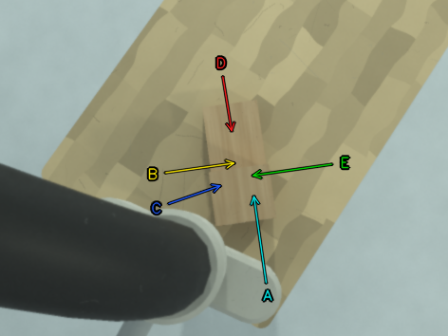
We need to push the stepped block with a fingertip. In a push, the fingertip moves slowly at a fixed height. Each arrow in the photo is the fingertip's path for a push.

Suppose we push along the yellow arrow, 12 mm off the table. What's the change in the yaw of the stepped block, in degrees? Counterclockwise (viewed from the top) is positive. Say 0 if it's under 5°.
-23
